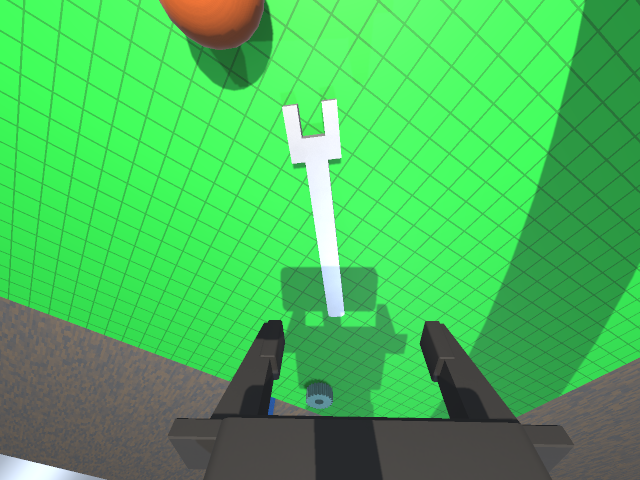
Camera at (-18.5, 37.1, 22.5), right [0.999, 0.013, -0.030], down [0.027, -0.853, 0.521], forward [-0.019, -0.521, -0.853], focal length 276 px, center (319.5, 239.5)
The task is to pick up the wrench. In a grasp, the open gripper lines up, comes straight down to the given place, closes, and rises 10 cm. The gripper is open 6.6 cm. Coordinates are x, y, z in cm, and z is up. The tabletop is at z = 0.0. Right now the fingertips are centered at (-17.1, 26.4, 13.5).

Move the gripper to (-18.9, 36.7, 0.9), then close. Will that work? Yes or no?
No
